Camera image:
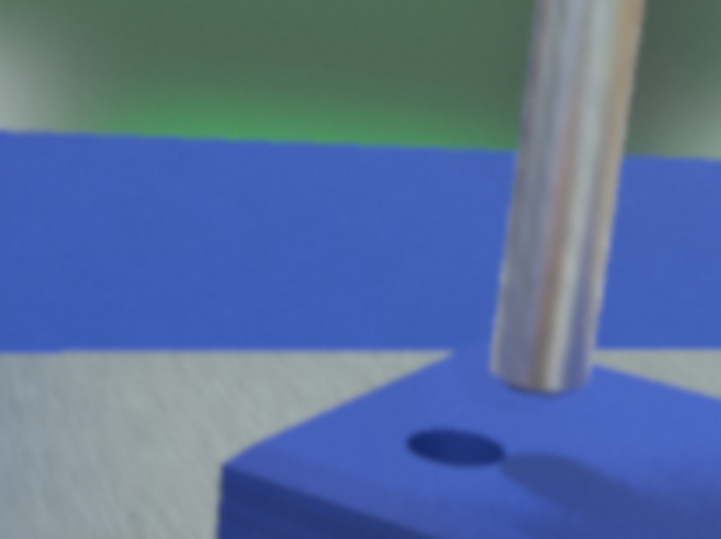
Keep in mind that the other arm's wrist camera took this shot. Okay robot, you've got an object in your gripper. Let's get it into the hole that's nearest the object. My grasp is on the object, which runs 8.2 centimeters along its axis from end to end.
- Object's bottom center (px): x=537, y=382
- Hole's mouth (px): x=456, y=447
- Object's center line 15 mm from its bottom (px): x=566, y=175
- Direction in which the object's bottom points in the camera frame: [-0.11, 0.95, 0.29]
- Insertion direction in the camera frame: [-0.11, 0.95, 0.29]
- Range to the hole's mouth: 12.0 cm
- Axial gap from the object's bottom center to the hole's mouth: 5.9 mm
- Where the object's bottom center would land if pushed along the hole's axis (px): x=527, y=460
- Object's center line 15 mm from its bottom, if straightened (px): x=565, y=175
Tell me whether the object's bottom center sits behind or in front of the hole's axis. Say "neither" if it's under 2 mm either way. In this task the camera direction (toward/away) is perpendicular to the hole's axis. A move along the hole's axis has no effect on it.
neither
